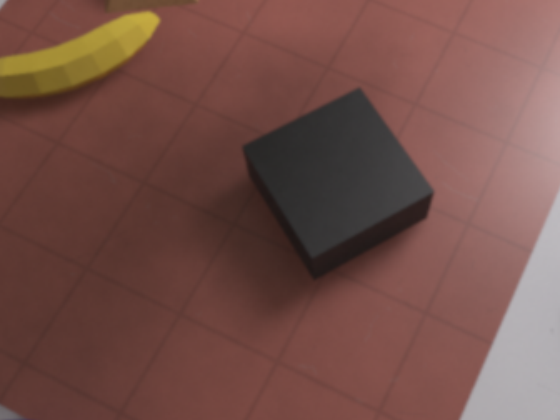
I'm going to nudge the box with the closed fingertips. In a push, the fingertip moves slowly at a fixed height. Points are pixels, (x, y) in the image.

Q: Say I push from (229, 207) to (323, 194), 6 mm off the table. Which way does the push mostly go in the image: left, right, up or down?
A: right

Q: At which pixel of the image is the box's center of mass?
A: (337, 183)

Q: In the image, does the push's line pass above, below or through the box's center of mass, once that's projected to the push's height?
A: Through it

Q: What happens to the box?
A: It slides along with almost no turn.
